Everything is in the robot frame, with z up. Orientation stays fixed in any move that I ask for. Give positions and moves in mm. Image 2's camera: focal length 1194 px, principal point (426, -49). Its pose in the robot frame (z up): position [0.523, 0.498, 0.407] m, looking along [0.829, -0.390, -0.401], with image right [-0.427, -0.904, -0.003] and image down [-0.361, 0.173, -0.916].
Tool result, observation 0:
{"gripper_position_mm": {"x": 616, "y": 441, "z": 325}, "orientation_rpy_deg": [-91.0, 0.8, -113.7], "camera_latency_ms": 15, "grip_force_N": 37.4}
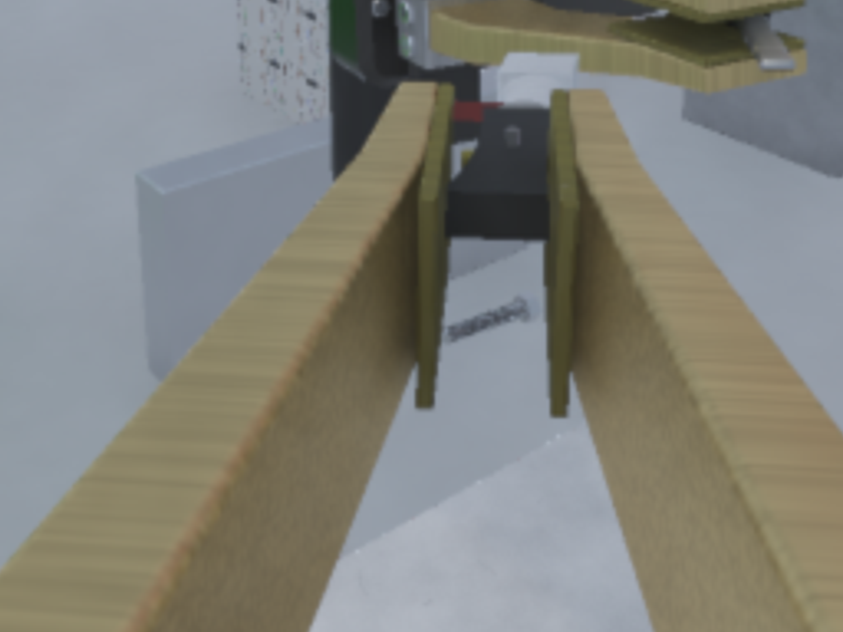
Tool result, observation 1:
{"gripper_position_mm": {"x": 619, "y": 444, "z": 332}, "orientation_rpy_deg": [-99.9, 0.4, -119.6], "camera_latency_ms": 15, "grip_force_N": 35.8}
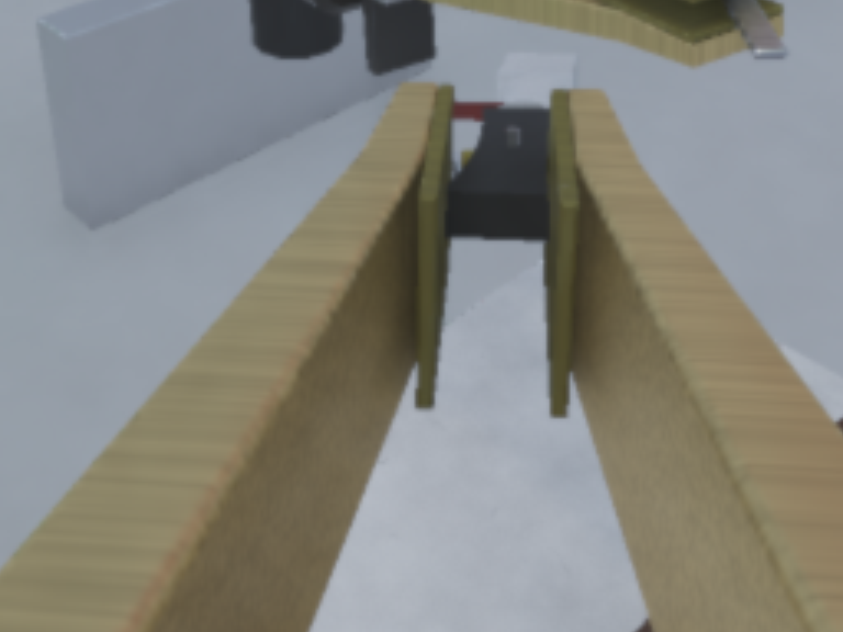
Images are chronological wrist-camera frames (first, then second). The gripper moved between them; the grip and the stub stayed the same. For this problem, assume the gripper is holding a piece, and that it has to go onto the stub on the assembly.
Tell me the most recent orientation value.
[-99.9, 0.4, -119.6]
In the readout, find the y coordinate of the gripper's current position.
444
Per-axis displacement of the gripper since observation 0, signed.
{"x": 3, "y": 3, "z": 7}
